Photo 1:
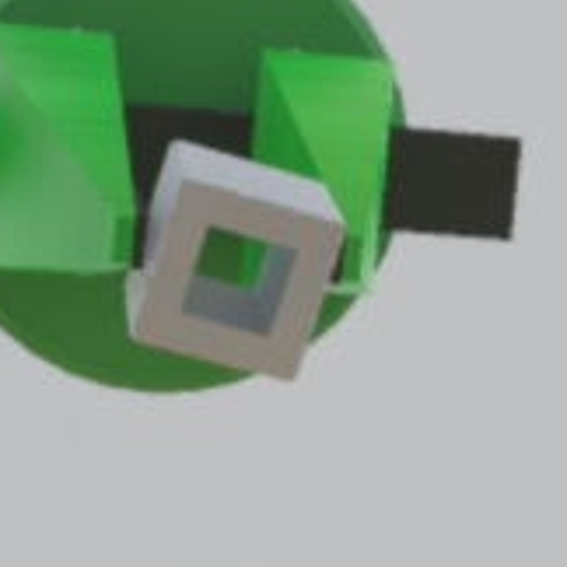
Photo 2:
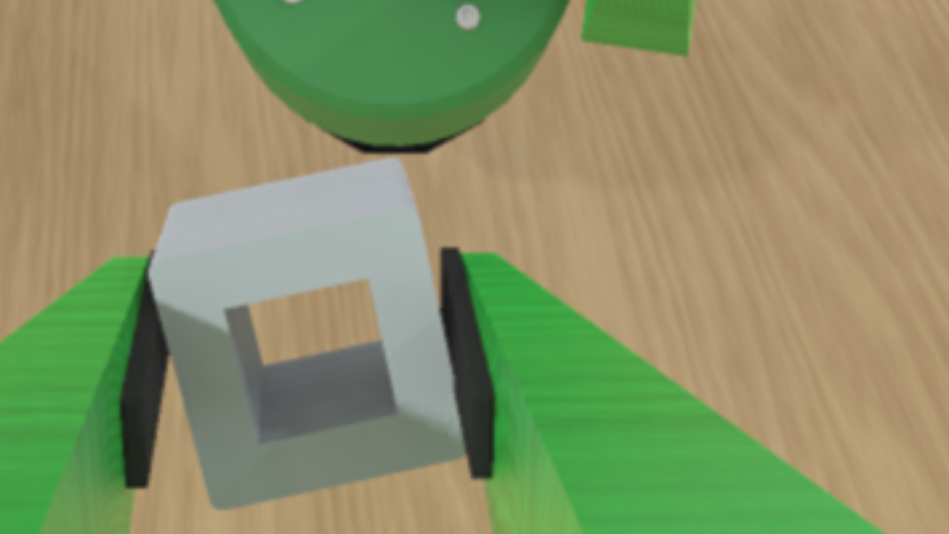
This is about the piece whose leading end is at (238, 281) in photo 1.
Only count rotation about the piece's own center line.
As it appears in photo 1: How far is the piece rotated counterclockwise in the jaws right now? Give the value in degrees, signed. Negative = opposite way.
-12
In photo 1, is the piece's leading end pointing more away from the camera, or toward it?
toward
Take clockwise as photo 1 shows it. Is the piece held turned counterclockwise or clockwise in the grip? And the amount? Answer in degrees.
clockwise, 12°
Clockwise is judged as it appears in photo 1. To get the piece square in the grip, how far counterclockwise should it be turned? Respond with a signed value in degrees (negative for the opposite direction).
+12
